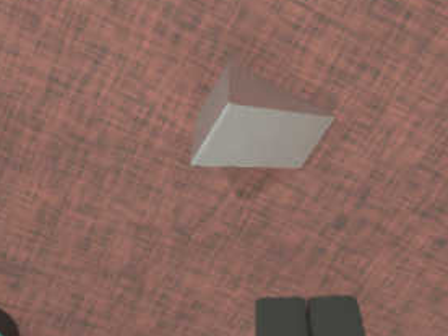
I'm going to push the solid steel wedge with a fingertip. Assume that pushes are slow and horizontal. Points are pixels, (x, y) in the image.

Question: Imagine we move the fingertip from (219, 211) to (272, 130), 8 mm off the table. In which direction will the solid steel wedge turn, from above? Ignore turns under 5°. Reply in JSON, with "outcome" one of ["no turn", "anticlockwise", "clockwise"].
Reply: {"outcome": "anticlockwise"}
